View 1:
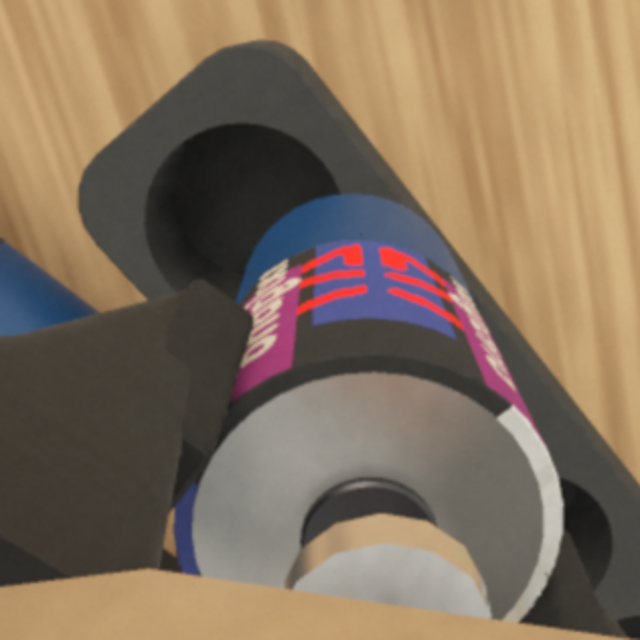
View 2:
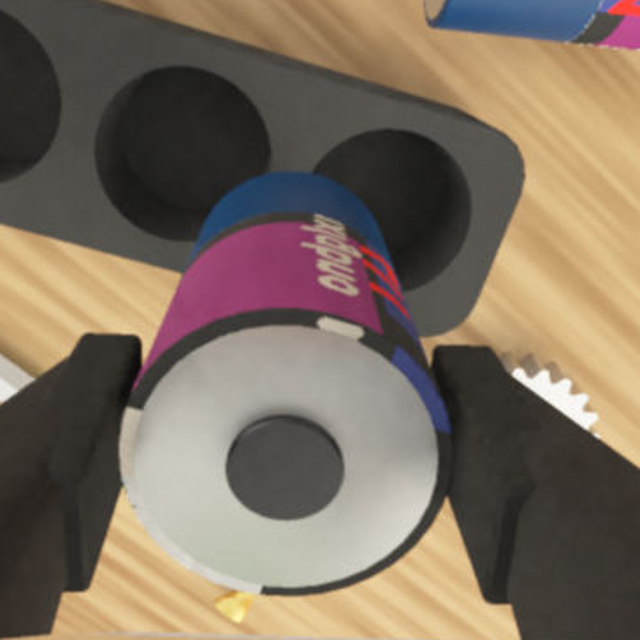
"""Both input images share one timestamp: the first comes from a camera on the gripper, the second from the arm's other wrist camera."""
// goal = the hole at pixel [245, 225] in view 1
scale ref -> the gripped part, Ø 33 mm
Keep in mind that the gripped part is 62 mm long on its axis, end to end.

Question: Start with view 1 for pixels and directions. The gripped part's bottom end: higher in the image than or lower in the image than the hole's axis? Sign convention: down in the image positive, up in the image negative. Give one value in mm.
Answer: 7.5
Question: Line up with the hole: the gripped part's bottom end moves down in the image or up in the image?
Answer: up
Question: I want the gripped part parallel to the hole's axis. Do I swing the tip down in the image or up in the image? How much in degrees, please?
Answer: down, 1°
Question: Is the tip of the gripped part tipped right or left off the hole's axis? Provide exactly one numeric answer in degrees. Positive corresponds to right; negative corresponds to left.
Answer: -1
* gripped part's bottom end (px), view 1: (351, 301)
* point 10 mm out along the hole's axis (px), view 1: (238, 240)
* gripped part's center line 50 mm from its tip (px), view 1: (363, 469)
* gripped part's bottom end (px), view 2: (290, 263)
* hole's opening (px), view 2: (385, 215)
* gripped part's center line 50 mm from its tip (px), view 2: (286, 408)
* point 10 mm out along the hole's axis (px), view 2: (392, 229)
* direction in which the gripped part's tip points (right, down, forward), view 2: [0.03, -0.33, 0.94]
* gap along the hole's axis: 17.5 mm
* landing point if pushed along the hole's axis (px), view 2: (288, 234)
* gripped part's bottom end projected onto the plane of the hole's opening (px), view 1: (350, 269)
